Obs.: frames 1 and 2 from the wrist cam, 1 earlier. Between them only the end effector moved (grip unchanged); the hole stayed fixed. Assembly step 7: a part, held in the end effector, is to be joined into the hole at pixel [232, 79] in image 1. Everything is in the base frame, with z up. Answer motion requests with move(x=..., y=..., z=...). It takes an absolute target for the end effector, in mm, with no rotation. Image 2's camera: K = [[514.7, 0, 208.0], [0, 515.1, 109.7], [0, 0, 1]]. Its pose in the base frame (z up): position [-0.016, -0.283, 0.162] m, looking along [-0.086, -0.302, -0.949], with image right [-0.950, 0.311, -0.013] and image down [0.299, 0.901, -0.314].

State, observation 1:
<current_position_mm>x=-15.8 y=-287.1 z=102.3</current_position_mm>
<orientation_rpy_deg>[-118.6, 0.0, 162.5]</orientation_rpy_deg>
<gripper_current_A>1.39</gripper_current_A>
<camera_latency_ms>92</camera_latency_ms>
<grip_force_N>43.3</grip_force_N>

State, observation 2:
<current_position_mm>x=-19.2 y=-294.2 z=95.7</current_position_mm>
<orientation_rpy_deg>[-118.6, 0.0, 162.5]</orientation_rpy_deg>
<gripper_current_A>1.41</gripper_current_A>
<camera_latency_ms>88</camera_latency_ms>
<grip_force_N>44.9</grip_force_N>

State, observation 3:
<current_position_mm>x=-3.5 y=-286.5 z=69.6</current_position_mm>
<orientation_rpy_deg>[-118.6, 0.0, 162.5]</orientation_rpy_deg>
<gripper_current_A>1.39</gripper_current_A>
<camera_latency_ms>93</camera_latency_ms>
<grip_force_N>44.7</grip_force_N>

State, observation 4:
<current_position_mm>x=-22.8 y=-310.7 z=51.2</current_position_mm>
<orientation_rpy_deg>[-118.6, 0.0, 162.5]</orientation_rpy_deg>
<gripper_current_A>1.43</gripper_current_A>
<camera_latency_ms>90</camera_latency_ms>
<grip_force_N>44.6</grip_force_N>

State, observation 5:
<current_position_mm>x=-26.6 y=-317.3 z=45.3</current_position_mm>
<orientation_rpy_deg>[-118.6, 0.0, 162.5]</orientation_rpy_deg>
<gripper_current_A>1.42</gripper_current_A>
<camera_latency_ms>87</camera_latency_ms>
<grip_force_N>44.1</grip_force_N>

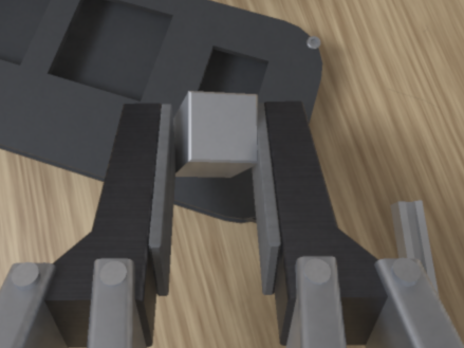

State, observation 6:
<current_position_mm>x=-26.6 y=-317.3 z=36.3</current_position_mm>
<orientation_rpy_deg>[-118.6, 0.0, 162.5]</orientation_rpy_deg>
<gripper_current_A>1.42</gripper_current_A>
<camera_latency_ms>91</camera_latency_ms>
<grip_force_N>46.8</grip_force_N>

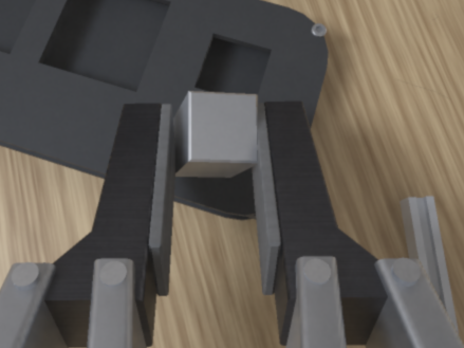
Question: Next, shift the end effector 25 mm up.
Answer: move(x=-26.6, y=-317.3, z=61.3)
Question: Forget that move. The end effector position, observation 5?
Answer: x=-26.6 y=-317.3 z=45.3
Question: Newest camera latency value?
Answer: 91 ms
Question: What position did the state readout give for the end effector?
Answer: x=-26.6 y=-317.3 z=36.3
